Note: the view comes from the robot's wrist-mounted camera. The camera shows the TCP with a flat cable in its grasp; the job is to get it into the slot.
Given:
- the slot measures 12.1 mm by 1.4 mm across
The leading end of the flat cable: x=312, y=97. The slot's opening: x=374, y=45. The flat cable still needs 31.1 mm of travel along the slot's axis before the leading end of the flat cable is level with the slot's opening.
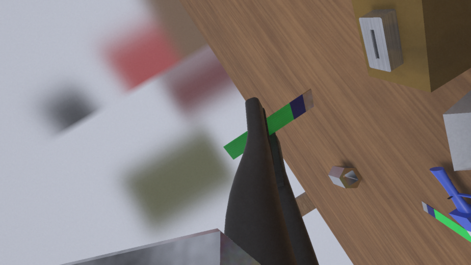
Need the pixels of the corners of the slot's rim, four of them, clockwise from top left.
x=370, y=30, x=373, y=30, x=379, y=59, x=376, y=58
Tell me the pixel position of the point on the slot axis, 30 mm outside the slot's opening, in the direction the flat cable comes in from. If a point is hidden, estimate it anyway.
x=310, y=84
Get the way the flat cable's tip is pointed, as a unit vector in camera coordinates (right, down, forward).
[0.83, -0.55, 0.01]
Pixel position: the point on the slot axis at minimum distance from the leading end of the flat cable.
x=308, y=86
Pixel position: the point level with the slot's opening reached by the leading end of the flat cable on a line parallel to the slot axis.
x=377, y=57
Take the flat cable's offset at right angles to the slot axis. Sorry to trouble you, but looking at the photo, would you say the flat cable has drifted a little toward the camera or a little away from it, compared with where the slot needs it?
away
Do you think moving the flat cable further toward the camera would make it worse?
No
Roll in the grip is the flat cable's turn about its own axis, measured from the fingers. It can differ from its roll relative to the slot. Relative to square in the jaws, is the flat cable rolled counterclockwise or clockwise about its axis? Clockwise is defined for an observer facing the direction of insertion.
Clockwise
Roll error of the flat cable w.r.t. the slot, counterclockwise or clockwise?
Clockwise
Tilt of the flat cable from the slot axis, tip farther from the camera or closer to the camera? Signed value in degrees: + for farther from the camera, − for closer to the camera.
-1
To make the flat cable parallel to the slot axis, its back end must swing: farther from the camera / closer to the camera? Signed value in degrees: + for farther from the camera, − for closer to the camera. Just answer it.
-1
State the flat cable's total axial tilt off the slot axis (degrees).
2
